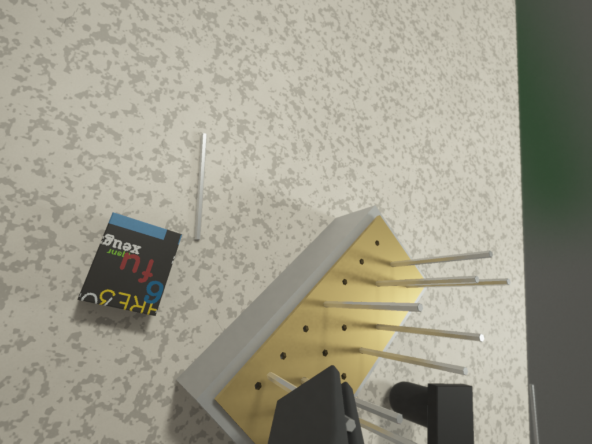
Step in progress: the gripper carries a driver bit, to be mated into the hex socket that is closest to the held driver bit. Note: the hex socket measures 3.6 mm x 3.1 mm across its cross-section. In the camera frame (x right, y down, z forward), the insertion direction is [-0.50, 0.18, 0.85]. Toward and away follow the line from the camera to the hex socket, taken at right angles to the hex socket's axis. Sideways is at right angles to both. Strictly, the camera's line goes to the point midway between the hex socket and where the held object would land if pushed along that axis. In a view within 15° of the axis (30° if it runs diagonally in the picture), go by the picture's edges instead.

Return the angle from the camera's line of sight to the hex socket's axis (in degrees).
27
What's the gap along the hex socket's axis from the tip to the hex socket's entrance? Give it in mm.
6.7 mm
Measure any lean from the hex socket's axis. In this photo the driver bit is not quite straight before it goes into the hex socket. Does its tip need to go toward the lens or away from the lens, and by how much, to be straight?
Toward the lens, 6°
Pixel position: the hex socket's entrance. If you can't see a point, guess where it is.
(258, 386)
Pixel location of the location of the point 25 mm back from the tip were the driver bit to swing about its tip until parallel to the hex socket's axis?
(299, 389)
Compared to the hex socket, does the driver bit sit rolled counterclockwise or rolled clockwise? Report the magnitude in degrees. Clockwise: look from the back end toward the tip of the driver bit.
Hard to tell from this view: somewhere between 23 deg clockwise and 11 deg counterclockwise. I'd look again from closer, or from another side.
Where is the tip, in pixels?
(270, 375)
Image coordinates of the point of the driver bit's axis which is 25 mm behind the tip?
(293, 390)
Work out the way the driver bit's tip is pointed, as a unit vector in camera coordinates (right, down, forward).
[-0.40, 0.19, 0.90]
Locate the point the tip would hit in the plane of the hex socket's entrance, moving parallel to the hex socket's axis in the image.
(263, 372)
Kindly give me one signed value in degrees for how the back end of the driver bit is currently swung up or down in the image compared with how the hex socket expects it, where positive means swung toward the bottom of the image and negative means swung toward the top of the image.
+3°
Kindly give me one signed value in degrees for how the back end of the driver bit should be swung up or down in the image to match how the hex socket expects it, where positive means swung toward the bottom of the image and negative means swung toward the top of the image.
-3°
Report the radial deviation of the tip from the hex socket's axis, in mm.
5.7
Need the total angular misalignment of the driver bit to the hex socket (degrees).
6
